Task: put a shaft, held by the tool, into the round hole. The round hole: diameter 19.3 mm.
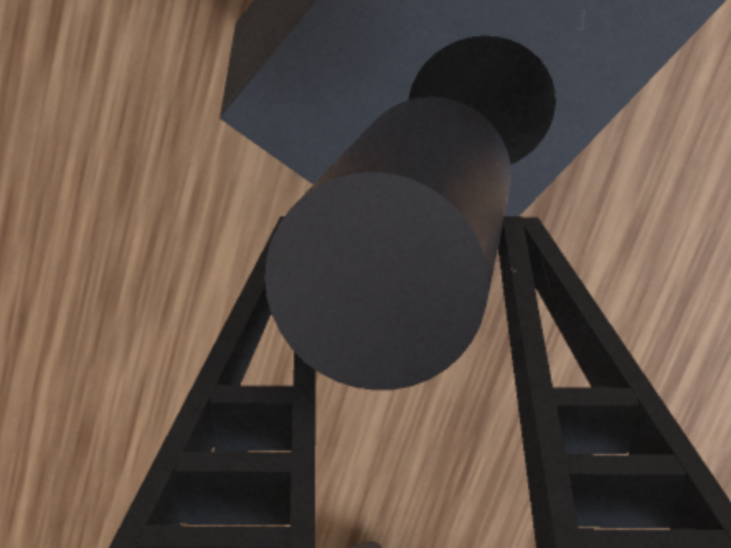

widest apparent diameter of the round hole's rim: 149 px
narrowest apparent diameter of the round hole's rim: 134 px
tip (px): (431, 175)
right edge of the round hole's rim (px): (554, 88)
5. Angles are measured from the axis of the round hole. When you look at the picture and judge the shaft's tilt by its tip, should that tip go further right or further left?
The tip should go further left.
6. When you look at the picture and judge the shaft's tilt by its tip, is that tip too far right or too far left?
The tip is too far right.
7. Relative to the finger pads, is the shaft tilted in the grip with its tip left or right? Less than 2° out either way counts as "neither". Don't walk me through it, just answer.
right
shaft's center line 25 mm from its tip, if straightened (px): (449, 278)
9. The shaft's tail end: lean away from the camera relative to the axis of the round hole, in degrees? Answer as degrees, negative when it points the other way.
-17
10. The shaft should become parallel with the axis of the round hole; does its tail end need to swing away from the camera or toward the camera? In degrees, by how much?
17° away
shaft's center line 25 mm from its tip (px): (408, 218)
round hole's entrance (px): (481, 105)
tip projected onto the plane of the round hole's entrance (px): (422, 122)
